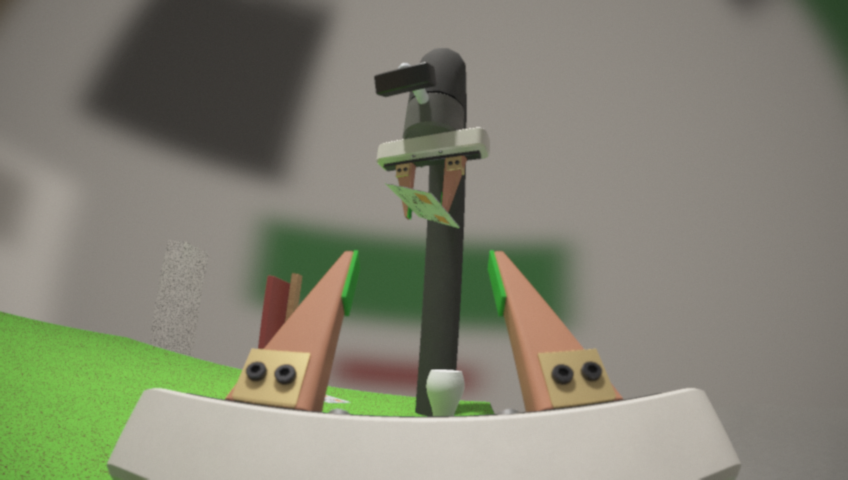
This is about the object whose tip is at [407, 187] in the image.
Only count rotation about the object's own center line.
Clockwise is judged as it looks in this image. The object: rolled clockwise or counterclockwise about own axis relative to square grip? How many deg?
19° clockwise

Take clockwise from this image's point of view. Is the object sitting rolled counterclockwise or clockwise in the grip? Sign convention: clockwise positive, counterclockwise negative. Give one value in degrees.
19

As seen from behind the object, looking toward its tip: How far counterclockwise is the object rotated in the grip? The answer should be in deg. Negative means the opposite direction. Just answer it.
19

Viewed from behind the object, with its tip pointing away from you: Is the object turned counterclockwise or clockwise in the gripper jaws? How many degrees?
19° counterclockwise
